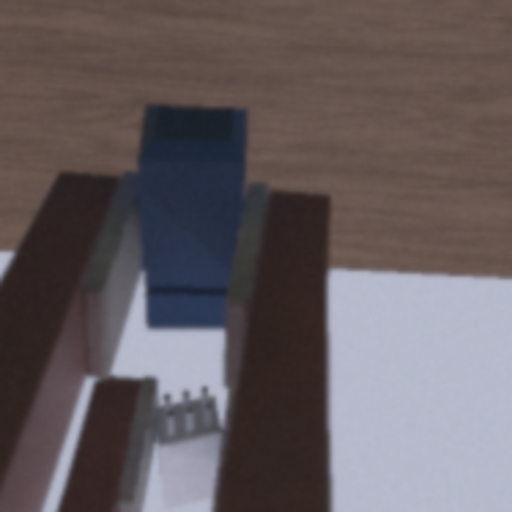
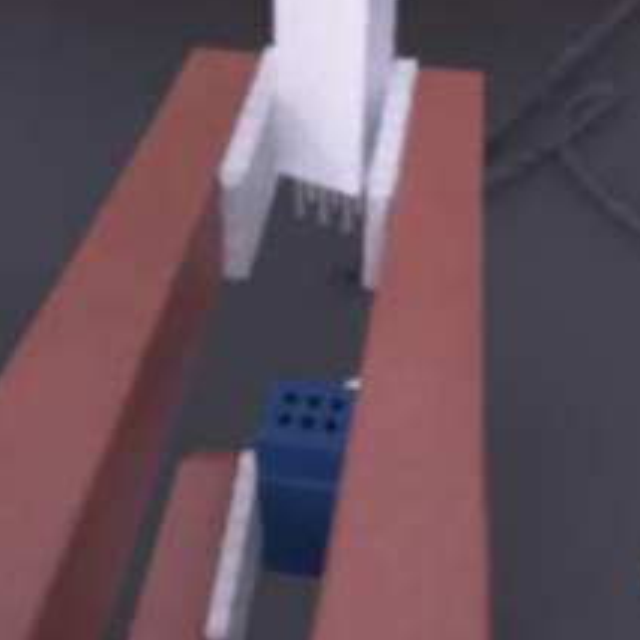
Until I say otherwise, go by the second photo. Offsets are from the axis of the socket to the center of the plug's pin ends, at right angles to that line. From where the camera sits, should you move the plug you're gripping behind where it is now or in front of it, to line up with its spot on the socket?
In front
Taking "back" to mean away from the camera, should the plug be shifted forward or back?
forward
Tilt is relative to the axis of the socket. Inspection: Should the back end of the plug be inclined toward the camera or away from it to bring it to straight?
The back end should be inclined 6° toward the camera.
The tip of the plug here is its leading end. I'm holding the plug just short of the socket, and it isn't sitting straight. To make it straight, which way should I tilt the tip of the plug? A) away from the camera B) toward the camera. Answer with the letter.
A
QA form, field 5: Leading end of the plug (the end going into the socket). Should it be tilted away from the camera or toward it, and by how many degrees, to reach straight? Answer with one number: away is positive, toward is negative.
6°
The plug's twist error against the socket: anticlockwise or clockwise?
The twist error is clockwise.
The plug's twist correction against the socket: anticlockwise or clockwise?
The twist correction is anticlockwise.
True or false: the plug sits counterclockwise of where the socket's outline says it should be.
False.
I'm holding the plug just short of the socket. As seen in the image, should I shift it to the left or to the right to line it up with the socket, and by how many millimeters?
To the left, 2.3 mm
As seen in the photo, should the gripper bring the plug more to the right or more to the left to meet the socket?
It should bring it more to the left.
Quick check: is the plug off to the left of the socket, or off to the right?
It's off to the right.
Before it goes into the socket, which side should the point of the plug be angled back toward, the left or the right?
It should be angled back toward the right.
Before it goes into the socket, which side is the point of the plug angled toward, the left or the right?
It's angled toward the left.
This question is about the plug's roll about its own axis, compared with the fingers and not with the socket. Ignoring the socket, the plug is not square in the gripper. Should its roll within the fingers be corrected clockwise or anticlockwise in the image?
Anticlockwise
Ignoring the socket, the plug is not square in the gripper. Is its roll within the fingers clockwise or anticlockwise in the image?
Clockwise
